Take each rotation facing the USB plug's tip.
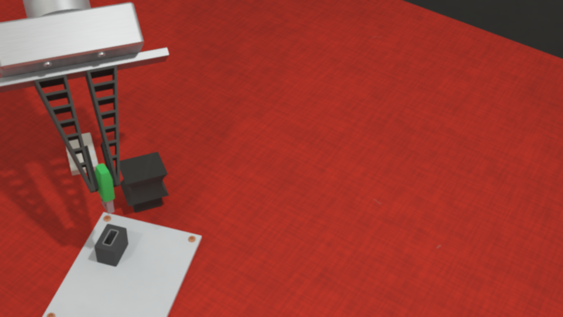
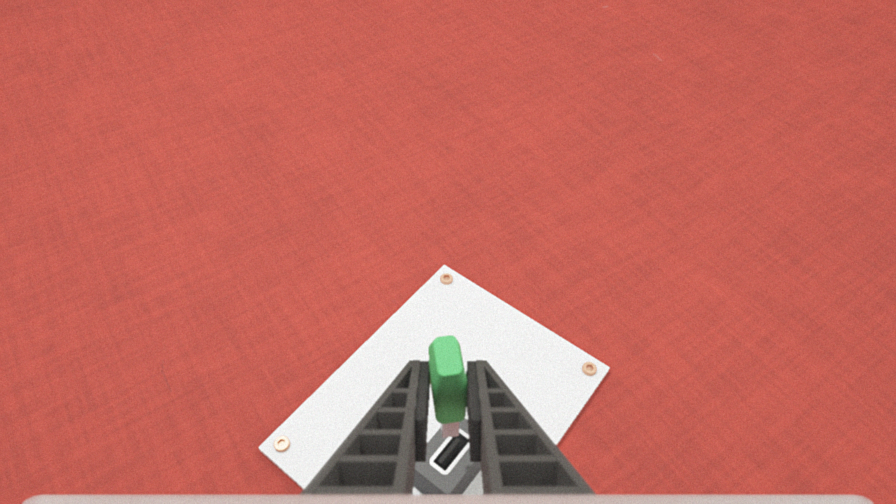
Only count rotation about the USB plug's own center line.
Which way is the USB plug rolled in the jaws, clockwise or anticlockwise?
Clockwise

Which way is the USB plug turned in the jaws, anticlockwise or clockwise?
Clockwise
